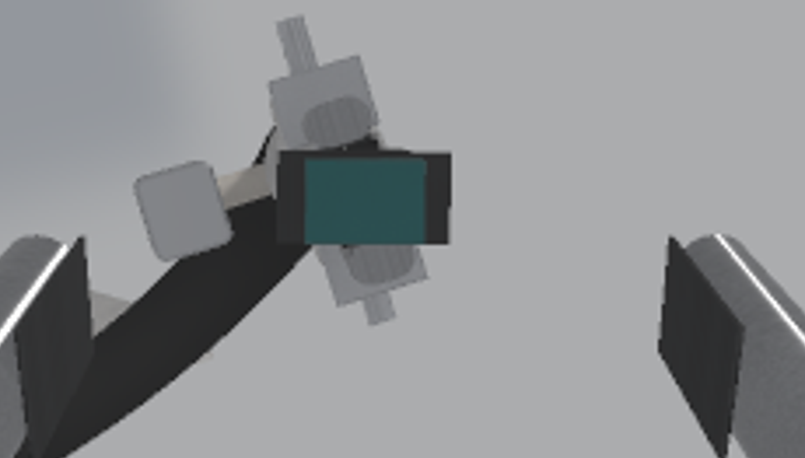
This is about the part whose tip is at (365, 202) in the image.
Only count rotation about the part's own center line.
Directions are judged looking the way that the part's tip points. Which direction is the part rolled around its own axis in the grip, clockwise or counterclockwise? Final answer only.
counterclockwise
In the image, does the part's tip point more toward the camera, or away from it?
toward
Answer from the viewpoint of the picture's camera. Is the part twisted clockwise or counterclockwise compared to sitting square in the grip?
clockwise
